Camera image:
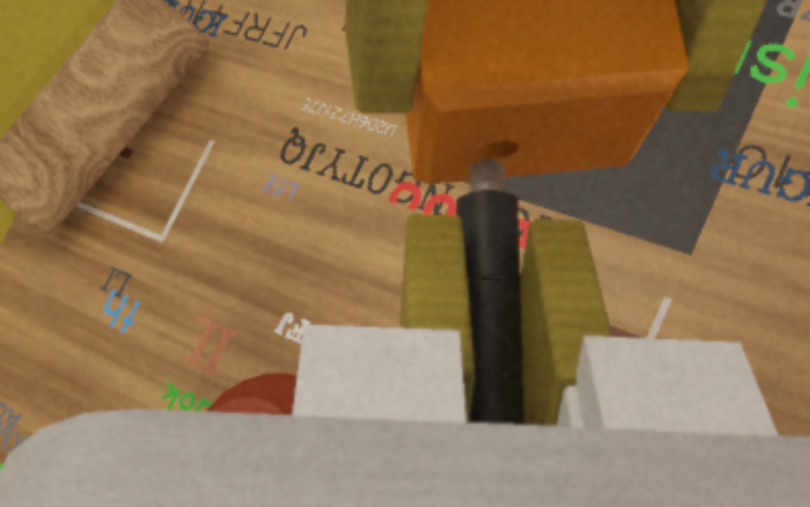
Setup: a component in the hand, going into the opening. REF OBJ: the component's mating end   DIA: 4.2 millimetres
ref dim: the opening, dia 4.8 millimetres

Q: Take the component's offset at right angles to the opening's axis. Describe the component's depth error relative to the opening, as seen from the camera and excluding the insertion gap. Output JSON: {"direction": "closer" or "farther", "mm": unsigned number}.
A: {"direction": "farther", "mm": 3.3}
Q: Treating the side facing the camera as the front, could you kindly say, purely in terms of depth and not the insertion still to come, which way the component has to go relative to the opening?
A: Toward the front
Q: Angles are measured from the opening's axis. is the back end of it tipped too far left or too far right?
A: left
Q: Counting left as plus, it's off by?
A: 1.8 mm
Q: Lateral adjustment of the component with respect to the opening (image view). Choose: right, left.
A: Right
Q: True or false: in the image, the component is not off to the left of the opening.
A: False
